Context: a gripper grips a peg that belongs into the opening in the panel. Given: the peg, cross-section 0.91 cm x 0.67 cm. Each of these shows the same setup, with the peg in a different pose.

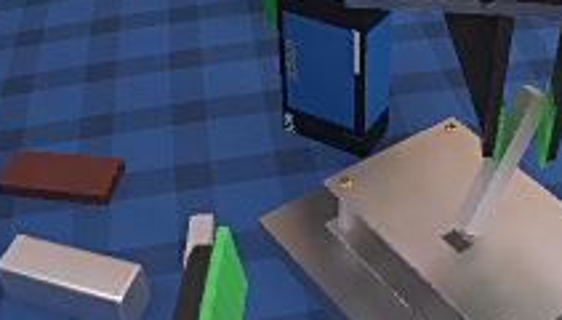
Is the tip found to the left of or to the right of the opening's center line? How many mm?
Right, 2.6 mm

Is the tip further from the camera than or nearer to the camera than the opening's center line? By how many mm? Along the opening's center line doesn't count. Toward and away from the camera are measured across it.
Further, 2.8 mm
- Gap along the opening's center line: 3.9 mm

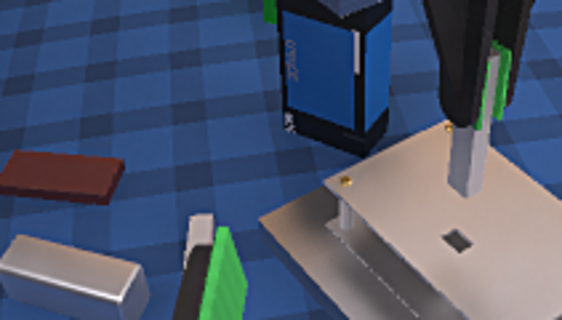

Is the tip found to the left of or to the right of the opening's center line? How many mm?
0.0 mm

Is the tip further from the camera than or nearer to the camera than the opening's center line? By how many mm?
0.0 mm
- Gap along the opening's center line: 24.7 mm

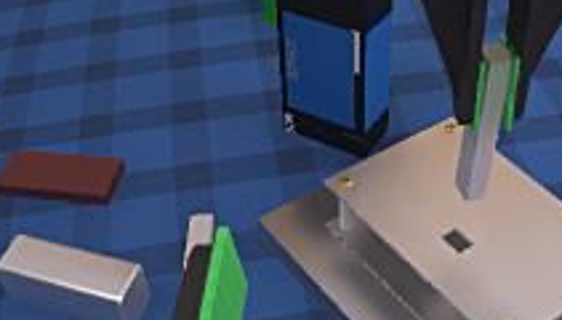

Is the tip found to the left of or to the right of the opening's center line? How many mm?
Right, 1.8 mm

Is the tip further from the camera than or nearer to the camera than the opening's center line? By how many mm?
Nearer, 1.5 mm
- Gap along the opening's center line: 25.1 mm

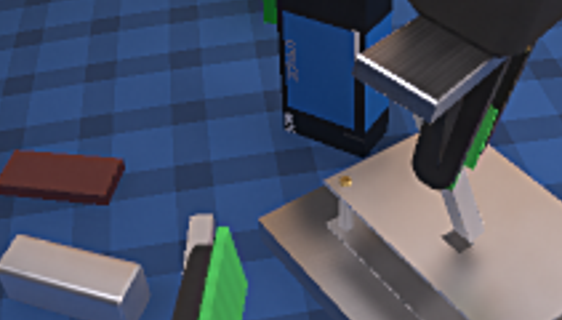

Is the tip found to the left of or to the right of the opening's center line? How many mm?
Right, 3.4 mm

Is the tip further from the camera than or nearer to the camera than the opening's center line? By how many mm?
Nearer, 0.5 mm
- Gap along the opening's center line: 6.3 mm

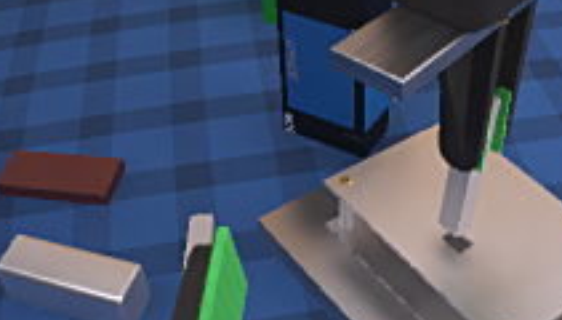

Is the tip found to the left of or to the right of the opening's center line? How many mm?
Left, 1.8 mm

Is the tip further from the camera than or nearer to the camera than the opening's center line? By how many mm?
Further, 1.2 mm
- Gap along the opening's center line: 5.3 mm

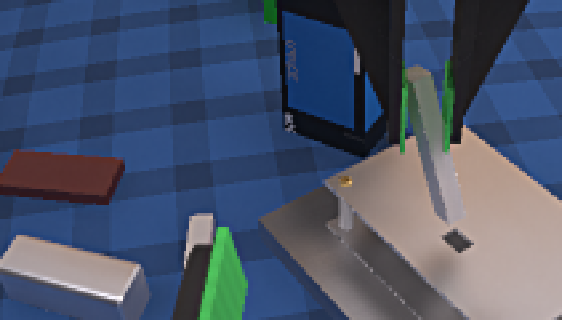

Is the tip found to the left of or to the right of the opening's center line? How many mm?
Left, 3.2 mm

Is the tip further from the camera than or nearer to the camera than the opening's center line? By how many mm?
Nearer, 1.1 mm
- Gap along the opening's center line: 12.9 mm

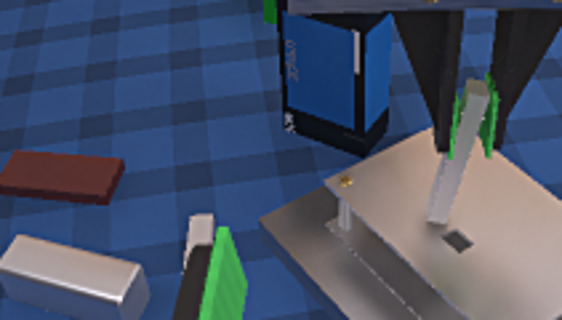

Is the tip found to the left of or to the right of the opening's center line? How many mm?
Left, 8.2 mm

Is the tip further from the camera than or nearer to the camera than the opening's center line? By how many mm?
Further, 9.0 mm
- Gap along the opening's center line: 2.4 mm

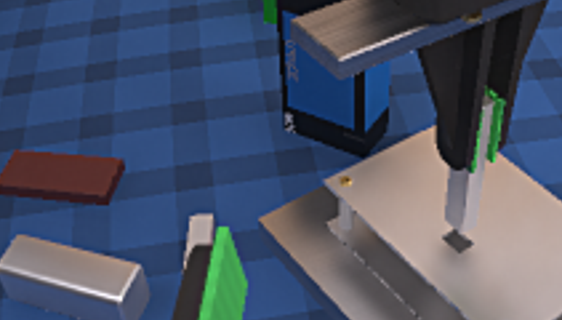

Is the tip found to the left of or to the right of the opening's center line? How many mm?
Right, 0.1 mm

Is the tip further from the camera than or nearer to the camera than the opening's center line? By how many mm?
Further, 1.9 mm
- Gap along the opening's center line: 6.9 mm
